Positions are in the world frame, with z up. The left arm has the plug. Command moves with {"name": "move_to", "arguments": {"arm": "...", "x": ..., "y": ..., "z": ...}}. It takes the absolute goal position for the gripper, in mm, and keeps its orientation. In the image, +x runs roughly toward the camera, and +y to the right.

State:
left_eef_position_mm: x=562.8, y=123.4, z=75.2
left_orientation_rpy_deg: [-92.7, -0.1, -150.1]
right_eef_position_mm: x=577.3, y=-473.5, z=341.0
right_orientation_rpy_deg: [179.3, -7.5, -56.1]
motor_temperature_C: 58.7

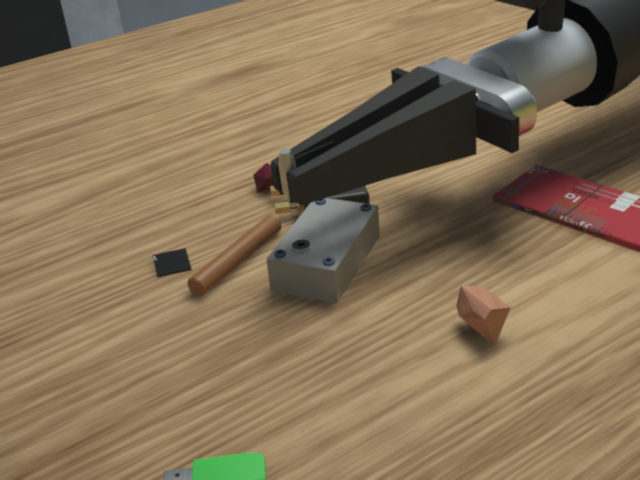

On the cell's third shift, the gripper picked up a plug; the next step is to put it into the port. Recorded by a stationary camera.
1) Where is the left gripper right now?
x=562.8, y=123.4, z=75.2
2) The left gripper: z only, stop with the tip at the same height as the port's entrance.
{"name": "move_to", "arguments": {"arm": "left", "x": 562.8, "y": 123.4, "z": 58.0}}
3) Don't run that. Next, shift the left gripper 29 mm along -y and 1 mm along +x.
{"name": "move_to", "arguments": {"arm": "left", "x": 563.8, "y": 94.4, "z": 75.2}}
